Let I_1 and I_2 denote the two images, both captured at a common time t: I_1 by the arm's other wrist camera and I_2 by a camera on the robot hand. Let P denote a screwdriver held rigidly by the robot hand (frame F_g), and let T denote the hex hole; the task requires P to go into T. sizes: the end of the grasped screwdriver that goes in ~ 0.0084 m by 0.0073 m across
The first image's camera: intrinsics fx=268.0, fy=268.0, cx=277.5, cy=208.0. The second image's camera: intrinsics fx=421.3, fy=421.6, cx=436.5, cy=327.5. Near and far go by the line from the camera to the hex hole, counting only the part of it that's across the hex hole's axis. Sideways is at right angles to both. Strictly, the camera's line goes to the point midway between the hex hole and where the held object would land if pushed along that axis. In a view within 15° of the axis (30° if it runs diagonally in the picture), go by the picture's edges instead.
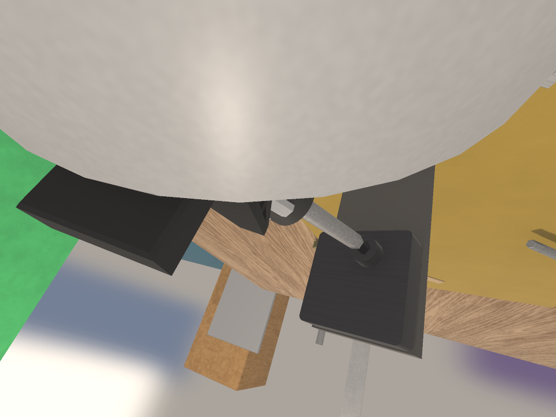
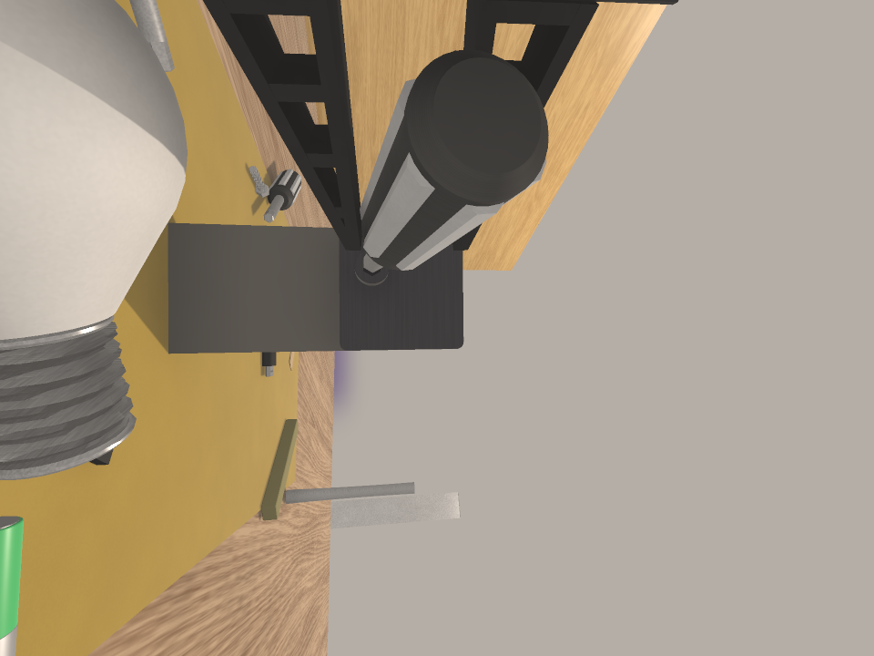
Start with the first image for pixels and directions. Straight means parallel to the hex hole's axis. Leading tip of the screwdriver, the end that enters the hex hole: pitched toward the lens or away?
Away
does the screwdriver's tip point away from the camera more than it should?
yes
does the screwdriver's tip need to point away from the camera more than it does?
no
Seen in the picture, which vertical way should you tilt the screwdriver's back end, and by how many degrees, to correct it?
Up, 5.1°
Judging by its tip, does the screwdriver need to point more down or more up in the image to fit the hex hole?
down
